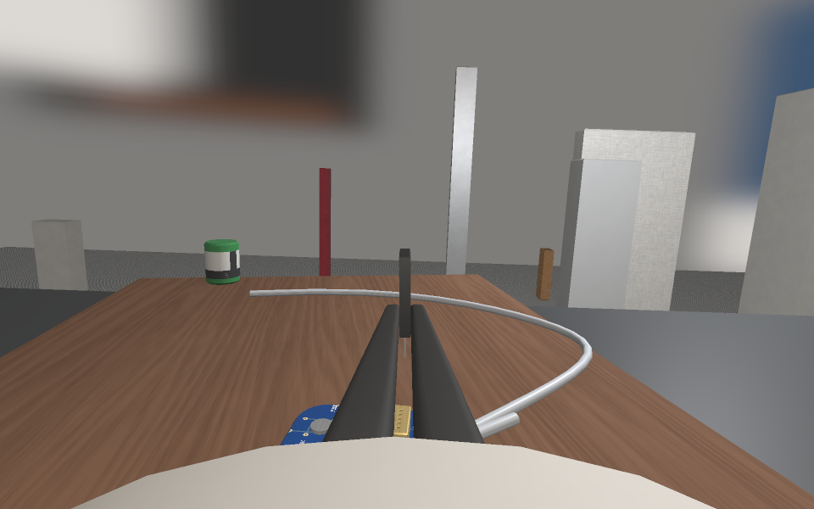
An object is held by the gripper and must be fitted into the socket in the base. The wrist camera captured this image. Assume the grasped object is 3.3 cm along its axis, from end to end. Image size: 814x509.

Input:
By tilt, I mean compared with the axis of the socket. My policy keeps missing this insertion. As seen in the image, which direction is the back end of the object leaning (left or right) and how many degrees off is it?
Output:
Left, 2 degrees

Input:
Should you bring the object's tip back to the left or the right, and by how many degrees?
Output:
The left, 2°

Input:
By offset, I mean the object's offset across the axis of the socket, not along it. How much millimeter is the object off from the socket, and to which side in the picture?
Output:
1.2 mm to the right

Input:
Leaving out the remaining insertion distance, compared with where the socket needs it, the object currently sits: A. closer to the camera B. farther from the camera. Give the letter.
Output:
B

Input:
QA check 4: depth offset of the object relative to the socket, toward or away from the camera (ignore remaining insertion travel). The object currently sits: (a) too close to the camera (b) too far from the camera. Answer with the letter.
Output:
b
